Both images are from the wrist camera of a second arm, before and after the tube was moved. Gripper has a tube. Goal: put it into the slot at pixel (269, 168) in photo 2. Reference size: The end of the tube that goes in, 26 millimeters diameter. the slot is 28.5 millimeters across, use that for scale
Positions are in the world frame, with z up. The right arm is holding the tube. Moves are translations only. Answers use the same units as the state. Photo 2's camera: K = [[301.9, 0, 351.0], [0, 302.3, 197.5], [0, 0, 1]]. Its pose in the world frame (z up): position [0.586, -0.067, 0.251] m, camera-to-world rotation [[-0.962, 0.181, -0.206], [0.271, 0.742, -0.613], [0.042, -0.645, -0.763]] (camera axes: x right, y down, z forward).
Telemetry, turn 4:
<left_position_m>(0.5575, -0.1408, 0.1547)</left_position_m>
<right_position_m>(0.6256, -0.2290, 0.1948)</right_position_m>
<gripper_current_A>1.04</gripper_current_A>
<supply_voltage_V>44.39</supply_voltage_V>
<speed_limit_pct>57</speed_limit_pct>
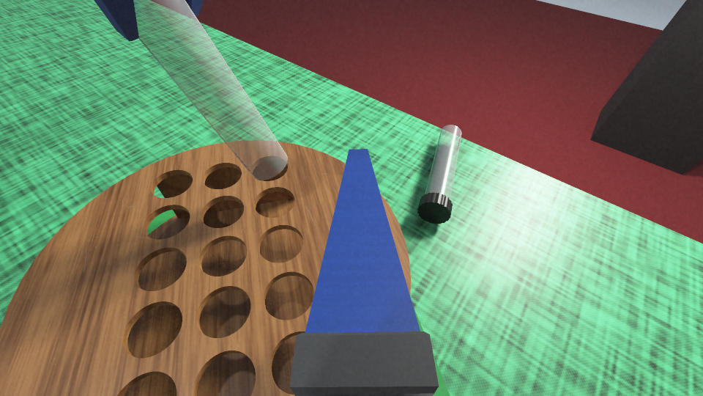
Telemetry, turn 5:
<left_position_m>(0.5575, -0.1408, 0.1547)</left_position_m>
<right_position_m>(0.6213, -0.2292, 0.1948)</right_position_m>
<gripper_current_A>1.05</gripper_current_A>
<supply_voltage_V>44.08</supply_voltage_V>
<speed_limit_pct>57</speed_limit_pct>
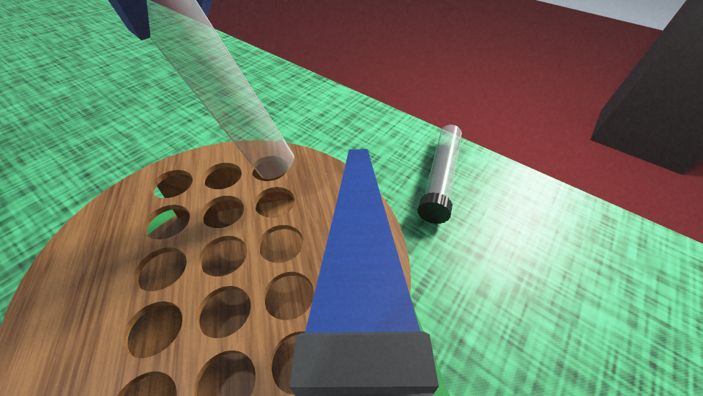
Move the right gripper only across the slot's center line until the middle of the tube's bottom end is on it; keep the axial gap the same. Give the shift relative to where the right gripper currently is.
(0.0067, -0.0284, 0.0000)
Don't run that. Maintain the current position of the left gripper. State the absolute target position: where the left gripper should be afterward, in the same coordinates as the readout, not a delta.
(0.5575, -0.1408, 0.1547)
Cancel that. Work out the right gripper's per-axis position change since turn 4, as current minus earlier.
(-0.0043, -0.0002, 0.0000)
